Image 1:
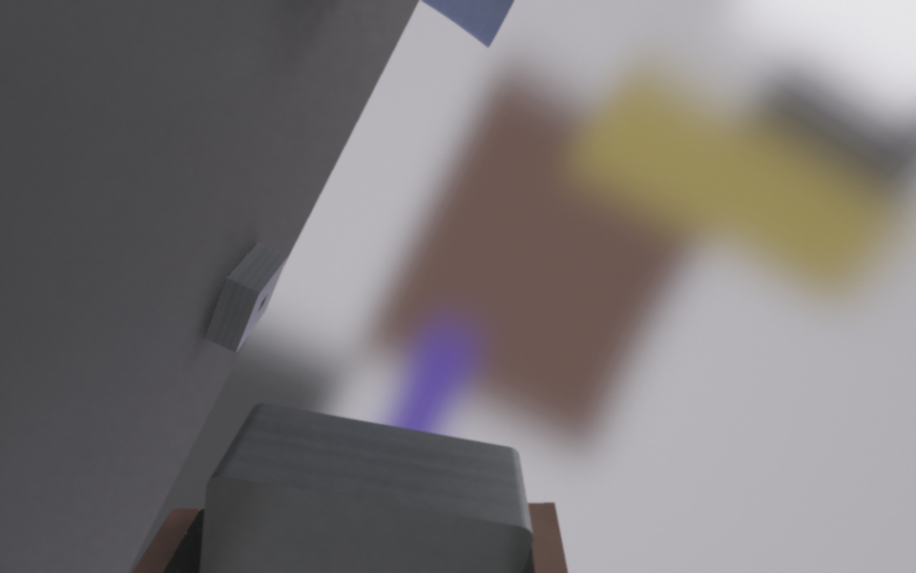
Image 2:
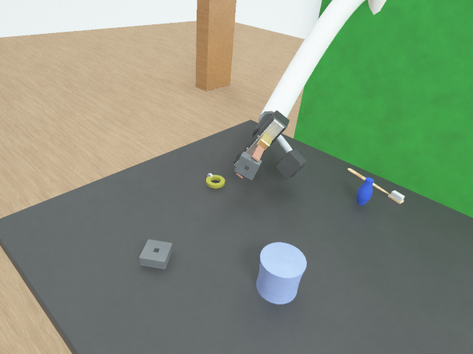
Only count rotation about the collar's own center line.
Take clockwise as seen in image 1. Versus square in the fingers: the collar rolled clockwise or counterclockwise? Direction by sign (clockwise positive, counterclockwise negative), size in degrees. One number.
14

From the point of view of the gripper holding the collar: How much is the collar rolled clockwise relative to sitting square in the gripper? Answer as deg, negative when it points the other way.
14
